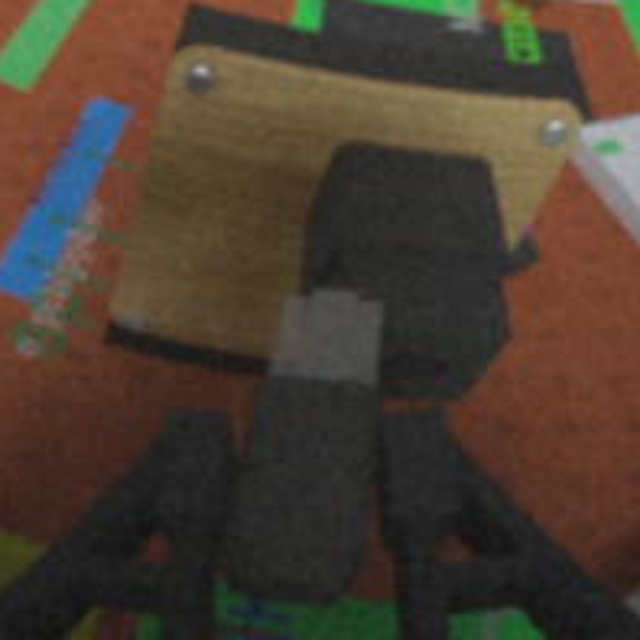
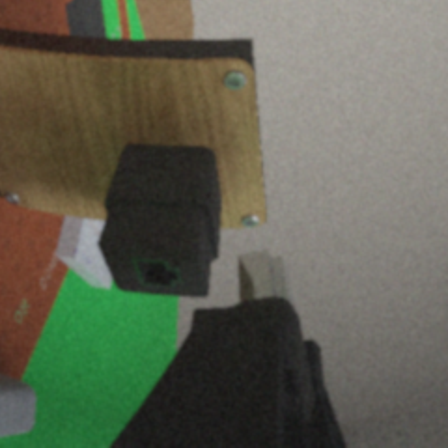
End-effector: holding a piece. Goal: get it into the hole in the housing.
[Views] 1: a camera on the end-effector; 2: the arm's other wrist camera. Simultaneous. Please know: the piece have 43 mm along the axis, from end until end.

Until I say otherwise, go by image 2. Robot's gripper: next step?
Tilt the piece's rear end 5.6° away from the camera, pivoting on its tip. Roll it 13.4° clockwise, as seen from its rear end. Shift the piece 24 mm left and 22 mm away from the camera. Then guide it straight in.
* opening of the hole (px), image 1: x=405, y=368
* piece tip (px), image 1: x=333, y=313
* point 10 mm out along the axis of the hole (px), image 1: x=408, y=417
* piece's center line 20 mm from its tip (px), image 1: x=314, y=431
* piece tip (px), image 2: x=260, y=265
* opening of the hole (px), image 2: x=154, y=273
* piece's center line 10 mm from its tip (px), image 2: x=263, y=296
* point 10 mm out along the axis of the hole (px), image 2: x=148, y=301
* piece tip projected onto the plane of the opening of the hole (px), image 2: x=259, y=238
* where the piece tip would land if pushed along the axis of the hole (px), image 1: x=335, y=265
